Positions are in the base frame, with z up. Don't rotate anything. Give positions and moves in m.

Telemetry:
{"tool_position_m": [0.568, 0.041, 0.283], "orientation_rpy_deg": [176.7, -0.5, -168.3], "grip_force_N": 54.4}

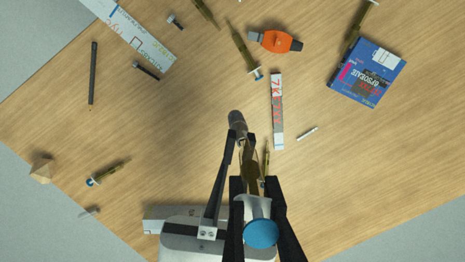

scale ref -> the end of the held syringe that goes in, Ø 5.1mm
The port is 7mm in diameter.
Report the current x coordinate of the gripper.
0.568
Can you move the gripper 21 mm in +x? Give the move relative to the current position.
[0.021, 0.000, 0.000]
